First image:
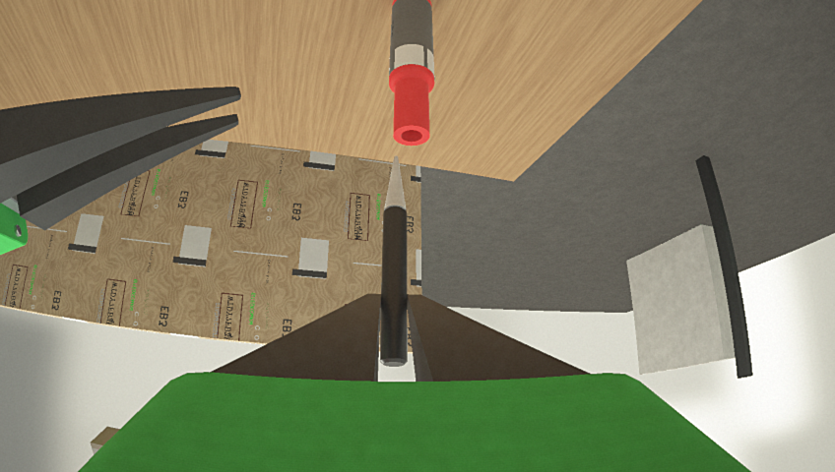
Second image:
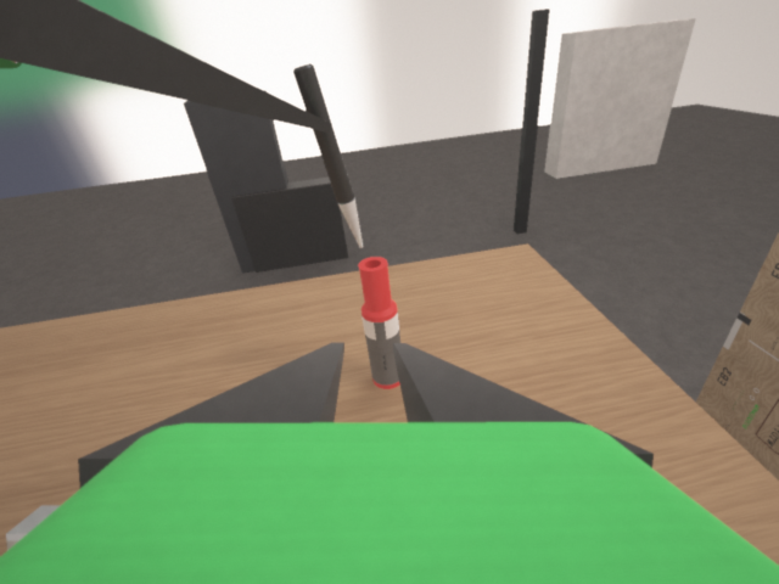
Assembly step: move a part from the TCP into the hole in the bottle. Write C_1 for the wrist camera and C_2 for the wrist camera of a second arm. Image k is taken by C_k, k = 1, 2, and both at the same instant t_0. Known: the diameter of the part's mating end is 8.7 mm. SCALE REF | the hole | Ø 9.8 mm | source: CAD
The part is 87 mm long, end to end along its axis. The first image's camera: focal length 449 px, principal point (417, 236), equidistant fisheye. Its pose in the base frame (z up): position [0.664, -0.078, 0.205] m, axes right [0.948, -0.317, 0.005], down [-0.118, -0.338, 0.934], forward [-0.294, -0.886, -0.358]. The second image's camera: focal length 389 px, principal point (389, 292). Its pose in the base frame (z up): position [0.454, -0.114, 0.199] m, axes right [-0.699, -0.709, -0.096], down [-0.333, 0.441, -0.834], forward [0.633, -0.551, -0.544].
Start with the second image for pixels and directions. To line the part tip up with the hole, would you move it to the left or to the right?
right
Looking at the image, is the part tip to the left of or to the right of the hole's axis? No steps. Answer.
left
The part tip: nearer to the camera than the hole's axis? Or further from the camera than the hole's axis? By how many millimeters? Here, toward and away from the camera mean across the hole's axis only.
nearer, 8.5 mm
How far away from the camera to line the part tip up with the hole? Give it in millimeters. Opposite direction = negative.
8.5
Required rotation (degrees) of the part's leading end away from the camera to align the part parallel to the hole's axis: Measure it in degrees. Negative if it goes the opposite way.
-2
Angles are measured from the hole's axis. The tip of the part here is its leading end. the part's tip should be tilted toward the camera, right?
yes
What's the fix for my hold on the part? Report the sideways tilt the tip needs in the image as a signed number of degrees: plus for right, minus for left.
-8°
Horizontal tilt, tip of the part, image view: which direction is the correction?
Left
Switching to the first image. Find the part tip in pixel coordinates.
(396, 157)
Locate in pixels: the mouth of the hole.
(411, 136)
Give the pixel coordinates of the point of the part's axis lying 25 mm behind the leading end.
(395, 206)
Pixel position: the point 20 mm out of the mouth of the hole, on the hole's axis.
(411, 174)
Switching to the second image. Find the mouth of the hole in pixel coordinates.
(372, 263)
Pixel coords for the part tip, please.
(361, 247)
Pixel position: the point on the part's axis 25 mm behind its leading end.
(347, 204)
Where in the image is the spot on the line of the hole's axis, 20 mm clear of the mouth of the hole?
(368, 232)
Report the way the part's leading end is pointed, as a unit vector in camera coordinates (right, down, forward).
[0.23, 0.78, 0.58]
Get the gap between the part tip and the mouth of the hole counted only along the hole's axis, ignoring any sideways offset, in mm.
15.7 mm
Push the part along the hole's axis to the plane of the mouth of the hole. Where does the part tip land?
(365, 272)
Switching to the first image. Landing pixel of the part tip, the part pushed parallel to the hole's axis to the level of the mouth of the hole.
(396, 126)
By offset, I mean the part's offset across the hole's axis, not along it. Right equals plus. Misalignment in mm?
-6.6 mm
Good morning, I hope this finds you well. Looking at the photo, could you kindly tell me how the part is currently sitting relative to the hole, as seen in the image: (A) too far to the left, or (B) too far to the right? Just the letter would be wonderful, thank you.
A
